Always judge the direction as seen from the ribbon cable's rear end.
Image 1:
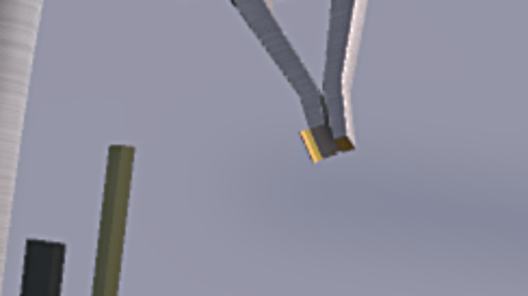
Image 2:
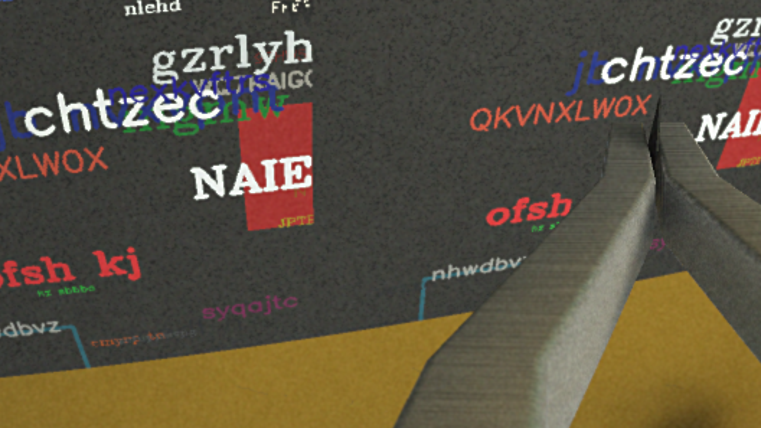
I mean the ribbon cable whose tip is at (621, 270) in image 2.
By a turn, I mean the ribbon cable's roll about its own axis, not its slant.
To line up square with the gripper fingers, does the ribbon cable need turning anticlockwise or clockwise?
anticlockwise
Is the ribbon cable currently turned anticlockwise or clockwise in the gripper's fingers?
clockwise
